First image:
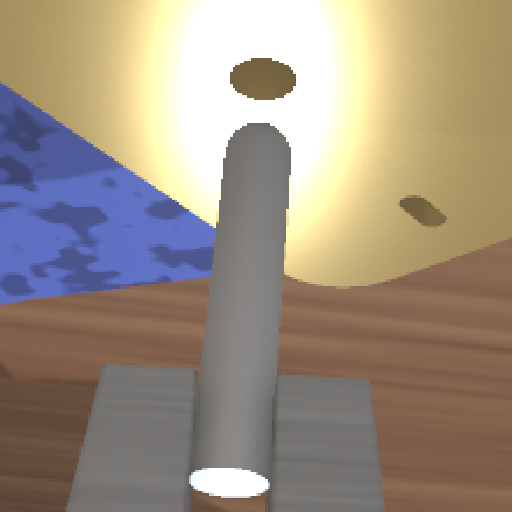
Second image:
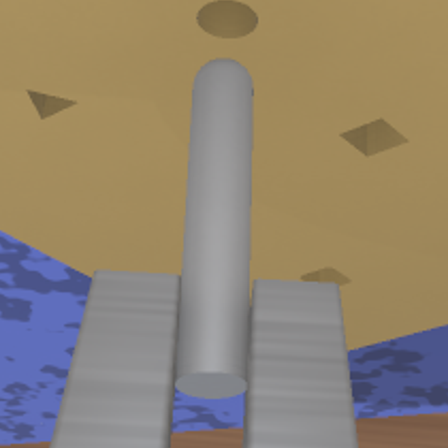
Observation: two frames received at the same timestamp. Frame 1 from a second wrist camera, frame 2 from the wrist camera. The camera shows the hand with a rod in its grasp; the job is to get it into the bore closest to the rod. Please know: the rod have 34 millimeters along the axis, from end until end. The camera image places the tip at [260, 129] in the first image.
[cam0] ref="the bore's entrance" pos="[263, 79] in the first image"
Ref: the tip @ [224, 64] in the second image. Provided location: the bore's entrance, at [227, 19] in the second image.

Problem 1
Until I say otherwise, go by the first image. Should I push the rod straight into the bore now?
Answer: Yes. It's lined up and straight, so slide it straight in.
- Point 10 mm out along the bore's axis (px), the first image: [257, 164]
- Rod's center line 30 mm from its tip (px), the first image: [233, 434]
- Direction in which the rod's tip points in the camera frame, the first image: [0.05, -0.80, 0.59]
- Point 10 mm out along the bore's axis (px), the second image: [222, 97]
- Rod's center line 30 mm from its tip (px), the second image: [213, 341]
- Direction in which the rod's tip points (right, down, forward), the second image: [0.00, -0.80, 0.60]
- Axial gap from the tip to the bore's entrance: 6 mm
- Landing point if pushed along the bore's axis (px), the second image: [227, 19]
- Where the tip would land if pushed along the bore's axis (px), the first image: [263, 79]
